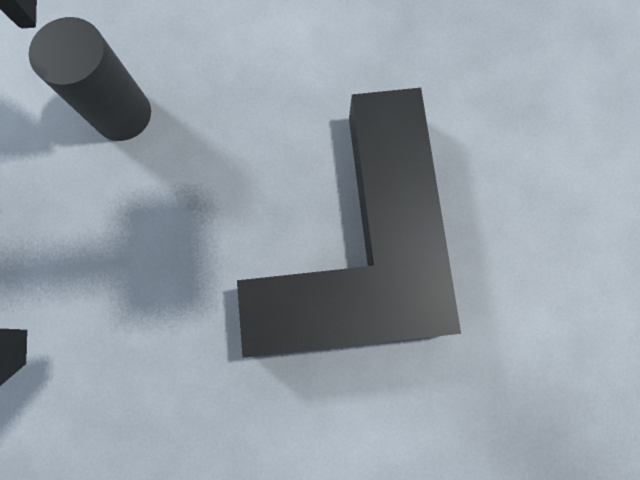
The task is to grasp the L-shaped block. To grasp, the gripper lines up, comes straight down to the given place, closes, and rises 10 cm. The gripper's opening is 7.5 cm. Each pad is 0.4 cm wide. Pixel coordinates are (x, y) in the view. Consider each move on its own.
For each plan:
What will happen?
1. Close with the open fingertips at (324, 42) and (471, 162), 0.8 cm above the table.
It slips out as the fingers close.
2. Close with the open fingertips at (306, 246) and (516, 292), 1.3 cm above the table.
It's held firmly, and lifts cleanly.
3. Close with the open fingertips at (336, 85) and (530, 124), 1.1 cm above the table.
A finger catches its edge, and pushes it aside.
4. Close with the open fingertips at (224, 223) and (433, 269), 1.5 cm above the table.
A finger hits the L-shaped block on the way in.
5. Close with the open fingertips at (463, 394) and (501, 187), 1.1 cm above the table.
The fingers miss it, and close on air.
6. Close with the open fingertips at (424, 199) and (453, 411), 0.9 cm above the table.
A finger hits the L-shaped block on the way in.
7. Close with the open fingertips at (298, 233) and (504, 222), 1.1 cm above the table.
It's held firmly, and lifts cleanly.
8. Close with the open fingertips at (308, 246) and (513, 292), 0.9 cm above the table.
It's held firmly, and lifts cleanly.
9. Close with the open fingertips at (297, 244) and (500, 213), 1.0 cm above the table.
It's held firmly, and lifts cleanly.
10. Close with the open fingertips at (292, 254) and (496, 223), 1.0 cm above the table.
It's held firmly, and lifts cleanly.
